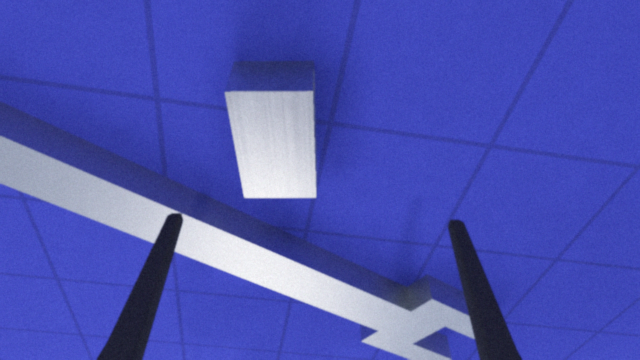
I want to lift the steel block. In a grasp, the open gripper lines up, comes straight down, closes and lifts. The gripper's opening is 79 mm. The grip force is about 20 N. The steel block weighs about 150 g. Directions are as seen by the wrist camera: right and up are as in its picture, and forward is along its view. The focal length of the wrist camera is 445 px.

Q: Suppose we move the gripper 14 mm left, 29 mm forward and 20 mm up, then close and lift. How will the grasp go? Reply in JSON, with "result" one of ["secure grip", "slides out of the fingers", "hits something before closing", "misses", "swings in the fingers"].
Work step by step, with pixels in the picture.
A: Open fingertips: (167, 154) and (386, 160)
Their height above the table: 4 mm
Way in: clear.
The fingers overlap it by 14 mm from their tips.
Width at the pads: 24 mm
Once gripped, the pads press on it head-on.
Weight: about 150 g
Center of mass: (277, 133), 15 mm horizontally from the middle of where it's gripped
The pads can hold that.
Answer: {"result": "secure grip"}
